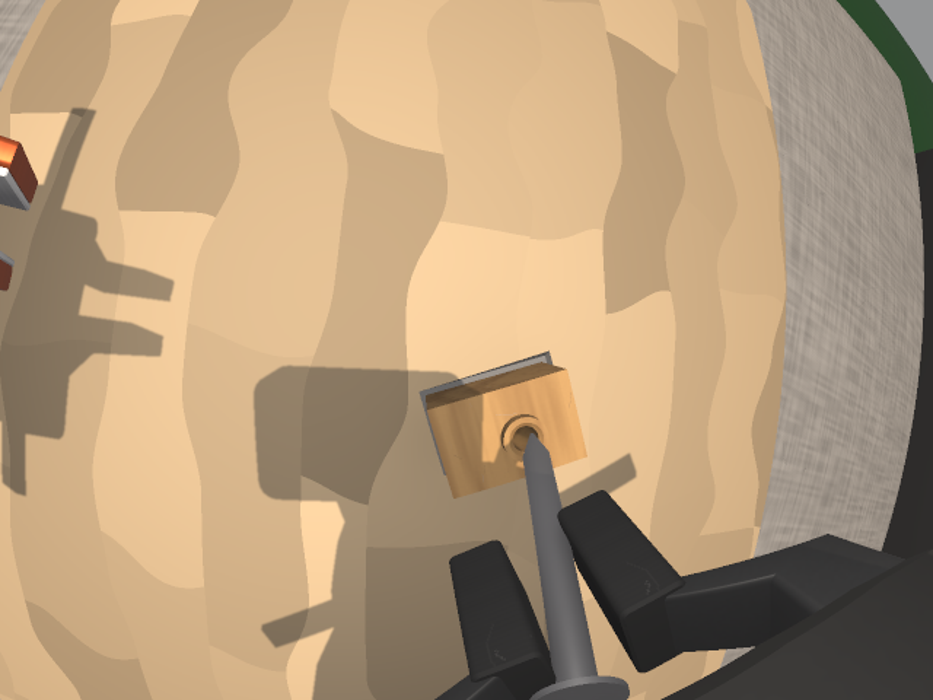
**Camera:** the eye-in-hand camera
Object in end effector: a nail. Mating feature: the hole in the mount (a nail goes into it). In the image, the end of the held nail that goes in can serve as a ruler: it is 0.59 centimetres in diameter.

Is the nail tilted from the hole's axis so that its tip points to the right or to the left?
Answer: Right
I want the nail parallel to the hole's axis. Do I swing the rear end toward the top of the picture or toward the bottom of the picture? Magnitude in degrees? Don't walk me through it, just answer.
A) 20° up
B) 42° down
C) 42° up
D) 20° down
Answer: A
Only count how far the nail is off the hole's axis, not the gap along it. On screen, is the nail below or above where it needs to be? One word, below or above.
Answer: above
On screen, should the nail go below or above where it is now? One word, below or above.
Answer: below
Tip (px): [531, 434]
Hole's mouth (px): [526, 440]
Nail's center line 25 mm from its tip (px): [546, 507]
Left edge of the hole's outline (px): [513, 440]
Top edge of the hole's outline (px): [526, 426]
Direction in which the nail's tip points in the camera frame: [0.00, -0.40, 0.92]
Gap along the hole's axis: 9 mm
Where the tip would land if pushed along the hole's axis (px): [523, 426]
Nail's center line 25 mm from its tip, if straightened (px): [564, 465]
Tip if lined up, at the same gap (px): [535, 449]
